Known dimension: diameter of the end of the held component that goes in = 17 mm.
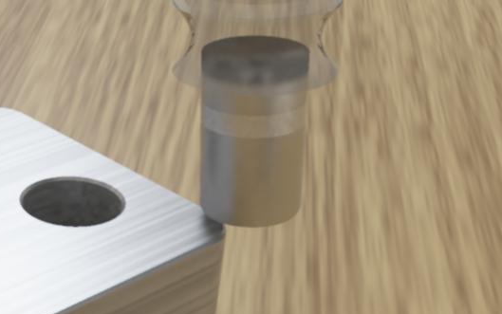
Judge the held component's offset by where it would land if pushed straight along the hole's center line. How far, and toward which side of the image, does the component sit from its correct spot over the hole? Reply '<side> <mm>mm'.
right 30mm
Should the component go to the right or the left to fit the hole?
It should go to the left.
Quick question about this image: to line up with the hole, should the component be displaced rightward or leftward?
It should be displaced leftward.
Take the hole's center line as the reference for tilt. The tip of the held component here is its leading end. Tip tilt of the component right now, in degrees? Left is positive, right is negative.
-5°
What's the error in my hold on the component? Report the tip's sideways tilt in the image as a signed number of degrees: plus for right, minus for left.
5°
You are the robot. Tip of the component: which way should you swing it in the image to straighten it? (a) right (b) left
b
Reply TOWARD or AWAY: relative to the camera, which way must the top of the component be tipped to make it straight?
TOWARD
